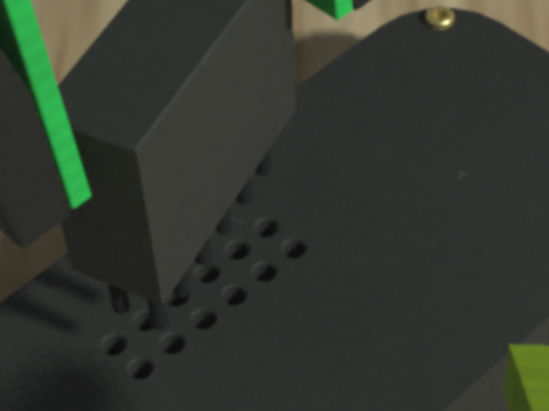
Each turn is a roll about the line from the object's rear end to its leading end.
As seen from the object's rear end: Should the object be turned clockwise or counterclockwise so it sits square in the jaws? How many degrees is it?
Clockwise, 20°
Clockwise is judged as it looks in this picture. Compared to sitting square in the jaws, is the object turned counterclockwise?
Yes
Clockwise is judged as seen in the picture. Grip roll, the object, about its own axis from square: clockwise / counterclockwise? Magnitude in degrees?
Counterclockwise, 20°
